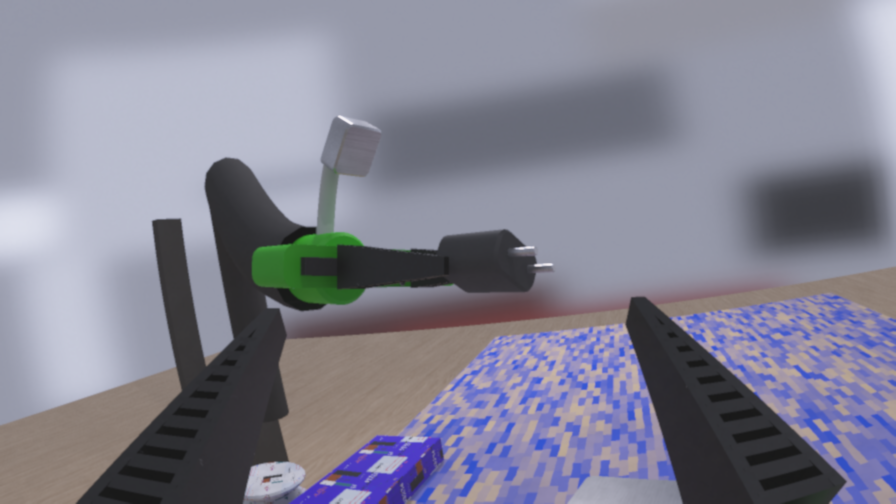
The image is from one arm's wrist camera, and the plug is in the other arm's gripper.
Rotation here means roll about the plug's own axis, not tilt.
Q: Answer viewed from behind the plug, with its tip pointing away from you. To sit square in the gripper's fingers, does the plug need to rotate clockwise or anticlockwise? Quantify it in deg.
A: Clockwise, 25.0°
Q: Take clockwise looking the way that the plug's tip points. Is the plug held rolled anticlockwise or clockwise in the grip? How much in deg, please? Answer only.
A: Anticlockwise, 25.0°
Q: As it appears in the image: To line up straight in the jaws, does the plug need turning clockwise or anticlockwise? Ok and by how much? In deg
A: Anticlockwise, 25.0°
